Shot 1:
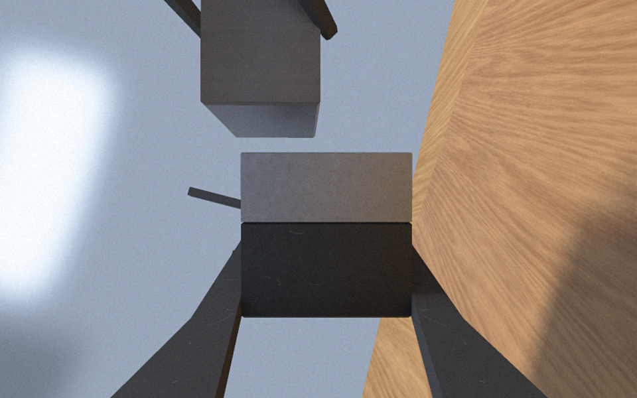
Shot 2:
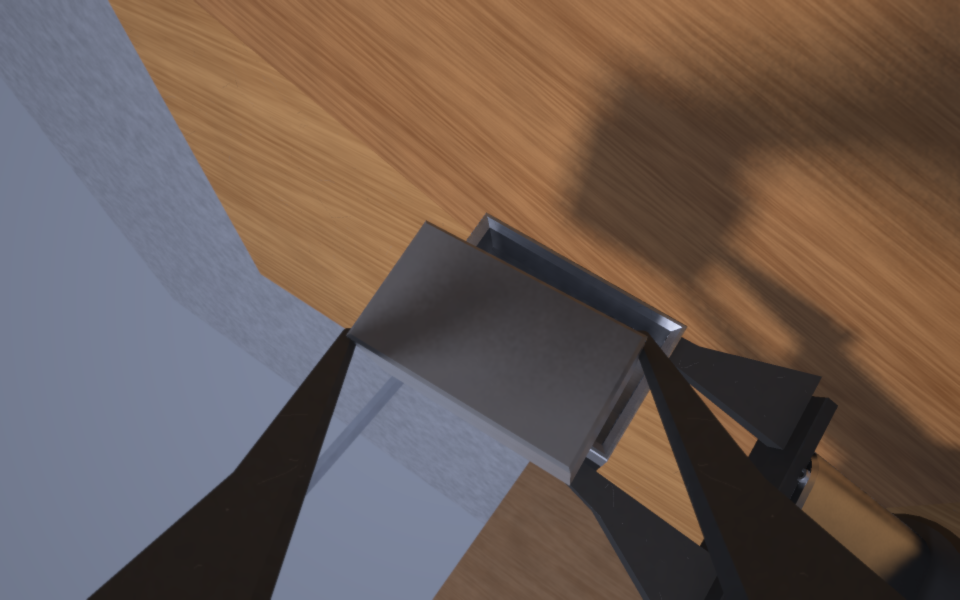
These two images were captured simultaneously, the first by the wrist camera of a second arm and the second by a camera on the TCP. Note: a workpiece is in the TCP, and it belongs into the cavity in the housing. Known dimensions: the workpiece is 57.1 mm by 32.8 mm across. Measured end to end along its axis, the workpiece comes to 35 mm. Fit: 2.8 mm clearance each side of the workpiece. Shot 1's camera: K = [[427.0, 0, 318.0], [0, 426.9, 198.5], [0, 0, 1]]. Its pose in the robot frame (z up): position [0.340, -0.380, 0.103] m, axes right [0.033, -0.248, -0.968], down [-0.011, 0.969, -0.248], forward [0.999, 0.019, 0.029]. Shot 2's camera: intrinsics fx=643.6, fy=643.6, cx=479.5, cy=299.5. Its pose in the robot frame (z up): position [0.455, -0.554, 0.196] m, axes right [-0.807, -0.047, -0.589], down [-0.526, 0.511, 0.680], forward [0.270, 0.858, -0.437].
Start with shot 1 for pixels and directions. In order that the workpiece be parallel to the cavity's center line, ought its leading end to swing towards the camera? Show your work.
Leading end at (269, 124)
30 mm back along its center line: (269, 37)
If it were straight, that would be at (268, 35)
The difference has a component of 1.4 px away from the camera
At about 1.06 px/mm, that's 1.4 / 1.06 = 1.3 mm
Its back end leans asin(1.3 / 30) = 2° that way, so its leading end points towards the camera
Answer: no
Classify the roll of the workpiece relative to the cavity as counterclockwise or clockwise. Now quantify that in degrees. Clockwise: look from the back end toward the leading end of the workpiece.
counterclockwise, 2°
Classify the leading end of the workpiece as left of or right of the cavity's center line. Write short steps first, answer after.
Leading end at (269, 124), cavity at (324, 160)
Gap along the axis ≈ 12.2 mm
Pushed straight in, it lands at (269, 160)
Its miss has a component of 55.3 px left
Scale that way ≈ 2.93 px/mm
Offset = 55.3 / 2.93 = 18.9 mm
Answer: left
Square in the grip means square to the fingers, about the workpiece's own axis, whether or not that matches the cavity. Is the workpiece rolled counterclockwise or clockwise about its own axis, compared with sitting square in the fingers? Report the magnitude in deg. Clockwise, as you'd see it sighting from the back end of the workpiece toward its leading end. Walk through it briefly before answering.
Across its leading end, its midline runs from (223, 124) to (314, 124)
Square in the fingers, that would run from (225, 119) to (307, 129)
So it's rolled about 31° clockwise
Answer: clockwise, 31°
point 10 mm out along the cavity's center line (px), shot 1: (324, 131)
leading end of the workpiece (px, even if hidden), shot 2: (505, 372)
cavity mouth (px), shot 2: (542, 327)
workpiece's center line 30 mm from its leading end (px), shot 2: (493, 341)
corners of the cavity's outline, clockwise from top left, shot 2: (489, 224), (672, 329), (602, 444), (417, 325)
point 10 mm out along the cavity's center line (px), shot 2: (542, 317)
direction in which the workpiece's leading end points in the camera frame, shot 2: [0.12, 0.34, 0.93]
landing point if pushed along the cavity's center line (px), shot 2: (507, 382)
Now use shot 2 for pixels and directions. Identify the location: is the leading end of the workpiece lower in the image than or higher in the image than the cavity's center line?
lower
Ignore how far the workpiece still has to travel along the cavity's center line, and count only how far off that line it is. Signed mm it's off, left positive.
10.2 mm
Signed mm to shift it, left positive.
-10.2 mm
